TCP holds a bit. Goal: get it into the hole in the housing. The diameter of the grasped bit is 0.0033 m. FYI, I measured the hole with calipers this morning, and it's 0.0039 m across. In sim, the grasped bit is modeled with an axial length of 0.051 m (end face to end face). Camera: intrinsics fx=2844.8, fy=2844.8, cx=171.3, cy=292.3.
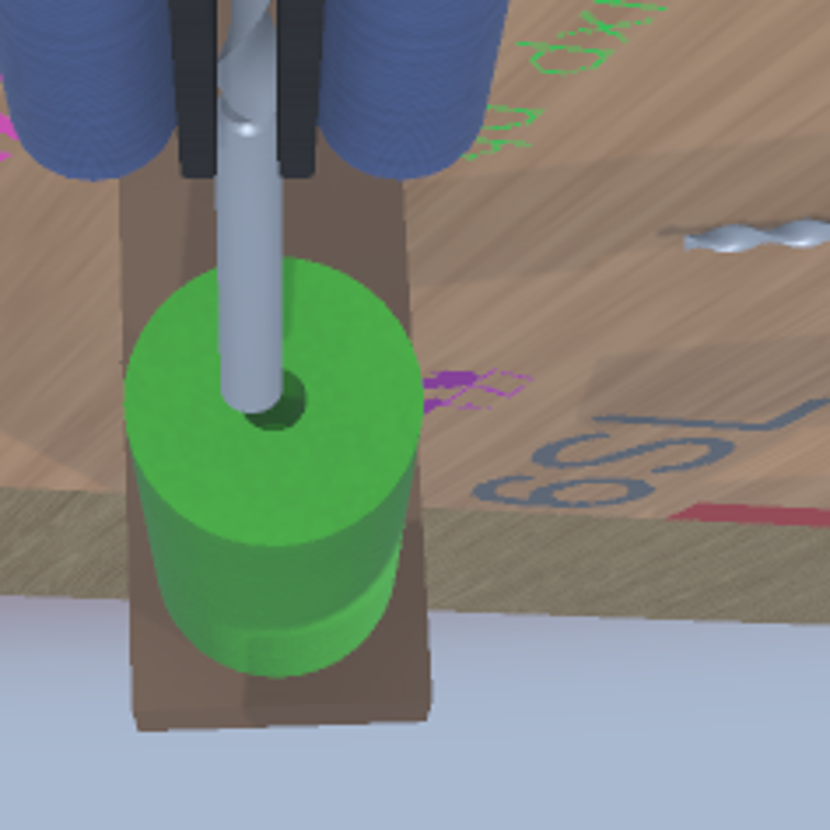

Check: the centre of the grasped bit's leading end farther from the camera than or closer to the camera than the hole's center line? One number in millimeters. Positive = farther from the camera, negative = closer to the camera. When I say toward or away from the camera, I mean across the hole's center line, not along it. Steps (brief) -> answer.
Leading end at (251, 392), hole at (273, 399)
Gap along the axis ≈ 10.2 mm
Pushed straight in, it lands at (253, 439)
Its miss has a component of 40.1 px closer to the camera
Scale that way ≈ 16.69 px/mm
Offset = 40.1 / 16.69 = 2.4 mm
Answer: -2.4
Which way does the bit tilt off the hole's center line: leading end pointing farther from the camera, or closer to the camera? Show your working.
Leading end at (251, 392)
20 mm back along its center line: (248, 143)
If it were straight, that would be at (246, 278)
The difference has a component of 144.4 px farther from the camera
At about 19.54 px/mm, that's 144.4 / 19.54 = 7.4 mm
Its tail end leans asin(7.4 / 20) = 22° that way, so its leading end points closer to the camera
Answer: Closer
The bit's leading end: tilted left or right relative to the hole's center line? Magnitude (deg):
Left, 1°
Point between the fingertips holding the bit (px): (246, 9)
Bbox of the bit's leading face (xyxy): [220, 368, 281, 416]
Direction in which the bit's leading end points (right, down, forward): [0.03, 0.63, 0.77]
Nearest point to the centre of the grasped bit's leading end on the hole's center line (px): (272, 349)
